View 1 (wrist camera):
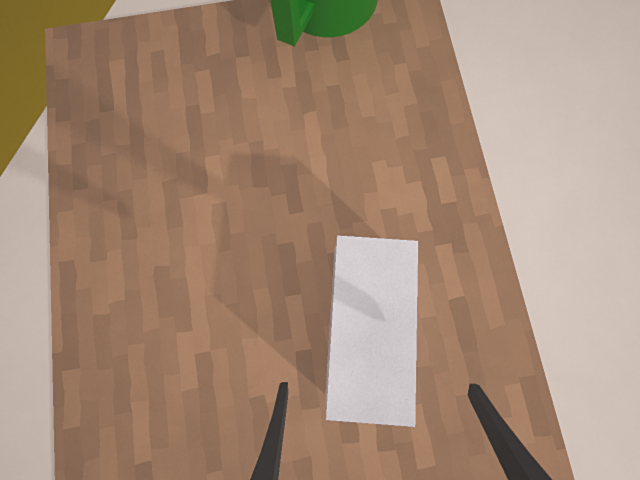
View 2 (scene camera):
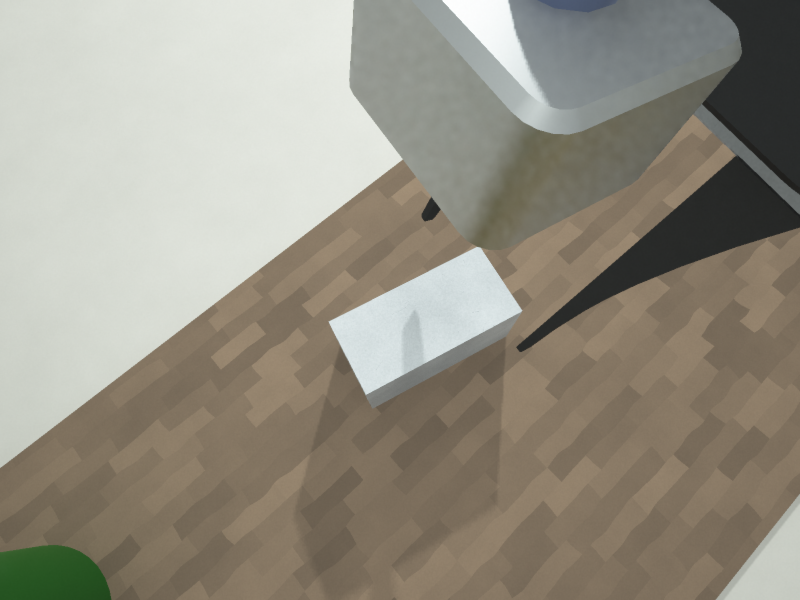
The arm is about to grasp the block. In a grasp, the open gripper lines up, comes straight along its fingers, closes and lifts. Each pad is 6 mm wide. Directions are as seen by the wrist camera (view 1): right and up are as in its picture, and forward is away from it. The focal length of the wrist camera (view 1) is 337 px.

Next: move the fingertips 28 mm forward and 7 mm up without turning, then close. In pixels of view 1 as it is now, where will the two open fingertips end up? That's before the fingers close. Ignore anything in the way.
[293, 346] and [441, 347]

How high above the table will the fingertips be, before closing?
36 mm

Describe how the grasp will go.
It's held firmly, and lifts cleanly.
